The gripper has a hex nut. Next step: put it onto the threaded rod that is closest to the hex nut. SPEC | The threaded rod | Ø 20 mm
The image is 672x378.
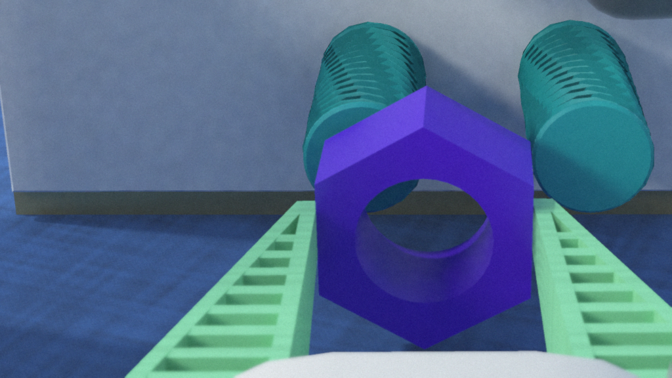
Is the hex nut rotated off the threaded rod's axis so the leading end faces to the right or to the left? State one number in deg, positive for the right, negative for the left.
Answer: +1

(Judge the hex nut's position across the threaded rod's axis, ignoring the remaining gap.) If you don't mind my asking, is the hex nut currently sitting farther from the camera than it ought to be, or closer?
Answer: farther

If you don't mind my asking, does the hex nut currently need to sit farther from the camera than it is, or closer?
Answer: closer
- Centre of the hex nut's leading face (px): [427, 193]
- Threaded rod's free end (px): [362, 159]
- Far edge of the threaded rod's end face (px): [359, 211]
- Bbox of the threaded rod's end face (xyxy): [306, 107, 418, 210]
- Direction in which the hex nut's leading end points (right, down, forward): [0.09, -0.42, 0.90]
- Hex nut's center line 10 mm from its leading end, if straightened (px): [426, 220]
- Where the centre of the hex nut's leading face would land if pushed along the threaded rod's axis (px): [427, 186]
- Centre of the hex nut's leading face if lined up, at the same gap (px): [361, 167]
